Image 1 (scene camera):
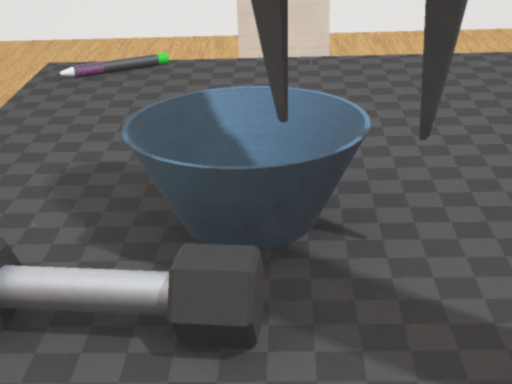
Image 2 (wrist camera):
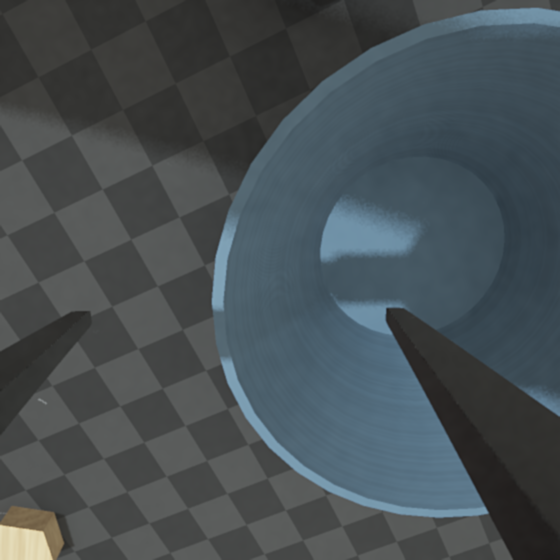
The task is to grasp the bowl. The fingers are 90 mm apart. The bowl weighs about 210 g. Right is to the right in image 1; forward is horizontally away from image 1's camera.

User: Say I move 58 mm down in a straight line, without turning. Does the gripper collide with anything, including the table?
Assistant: No.
